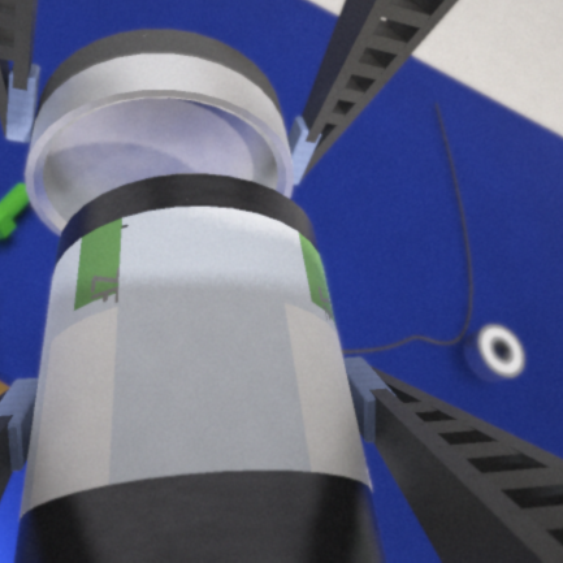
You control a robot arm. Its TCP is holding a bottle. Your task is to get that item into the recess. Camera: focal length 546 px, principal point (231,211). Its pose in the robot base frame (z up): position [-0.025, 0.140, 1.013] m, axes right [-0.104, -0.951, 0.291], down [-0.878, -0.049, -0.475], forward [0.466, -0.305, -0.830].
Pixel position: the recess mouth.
(163,193)
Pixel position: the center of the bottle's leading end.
(189,251)
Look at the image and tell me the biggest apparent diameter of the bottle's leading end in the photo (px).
237 px
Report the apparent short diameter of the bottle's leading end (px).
135 px
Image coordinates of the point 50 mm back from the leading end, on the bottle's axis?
(199,490)
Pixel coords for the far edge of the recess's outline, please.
(167,257)
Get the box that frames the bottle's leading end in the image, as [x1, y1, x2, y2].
[68, 173, 305, 308]
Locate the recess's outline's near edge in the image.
(158,103)
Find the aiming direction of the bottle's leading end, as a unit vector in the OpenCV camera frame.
[-0.08, -0.78, 0.62]
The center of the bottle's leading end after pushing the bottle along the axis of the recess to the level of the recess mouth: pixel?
(185,173)
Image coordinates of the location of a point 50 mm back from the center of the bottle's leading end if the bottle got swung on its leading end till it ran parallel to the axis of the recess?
(201,490)
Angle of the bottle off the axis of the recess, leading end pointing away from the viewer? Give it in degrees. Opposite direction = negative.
0
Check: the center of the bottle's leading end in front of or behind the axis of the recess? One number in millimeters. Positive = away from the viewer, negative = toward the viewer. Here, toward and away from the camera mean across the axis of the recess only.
-8
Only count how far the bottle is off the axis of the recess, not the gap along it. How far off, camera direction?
8 mm too close to the camera.
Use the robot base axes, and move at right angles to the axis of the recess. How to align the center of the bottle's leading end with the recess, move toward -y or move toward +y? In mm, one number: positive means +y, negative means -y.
4
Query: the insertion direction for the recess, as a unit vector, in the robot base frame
[0.98, -0.06, -0.16]
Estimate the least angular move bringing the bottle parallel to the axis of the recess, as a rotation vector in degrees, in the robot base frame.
[0, 0, 0]
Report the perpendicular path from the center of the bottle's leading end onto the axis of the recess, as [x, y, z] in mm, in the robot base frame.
[-1.2, 4.0, -8.8]
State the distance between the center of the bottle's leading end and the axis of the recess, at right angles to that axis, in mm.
10 mm
